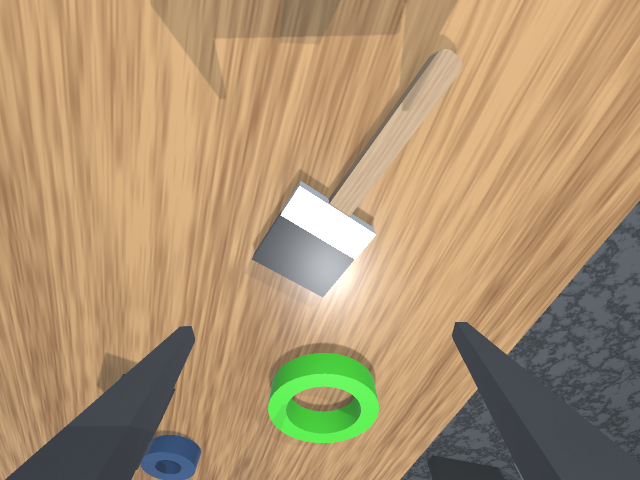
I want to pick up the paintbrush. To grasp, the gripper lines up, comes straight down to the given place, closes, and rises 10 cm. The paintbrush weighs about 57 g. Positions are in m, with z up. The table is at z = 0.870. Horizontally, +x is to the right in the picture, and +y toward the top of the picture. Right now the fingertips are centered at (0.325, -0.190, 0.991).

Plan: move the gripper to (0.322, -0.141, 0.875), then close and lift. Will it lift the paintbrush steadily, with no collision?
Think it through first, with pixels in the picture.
Open fingertips: (241, 150) and (393, 147)
Their height above the table: 0.005 m
Way in: a finger hits the paintbrush at (395, 144).
Answer: No.
